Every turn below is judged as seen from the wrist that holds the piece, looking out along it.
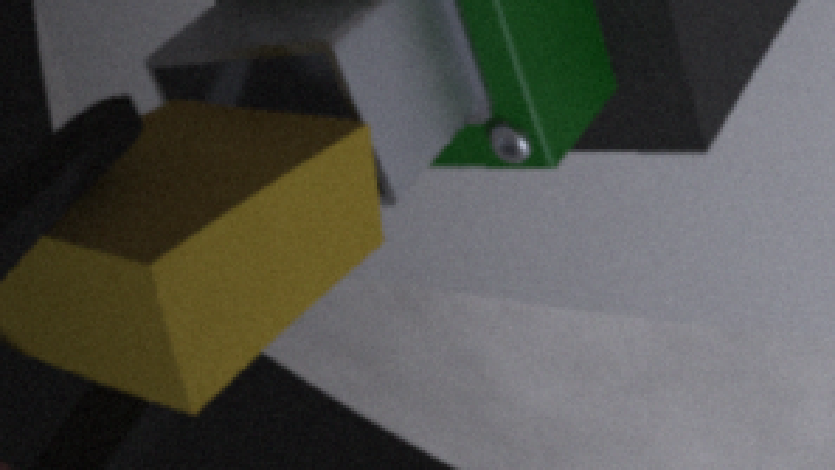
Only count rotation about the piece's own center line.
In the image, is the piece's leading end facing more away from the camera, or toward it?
away

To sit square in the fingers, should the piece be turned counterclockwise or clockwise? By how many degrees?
11 degrees counterclockwise
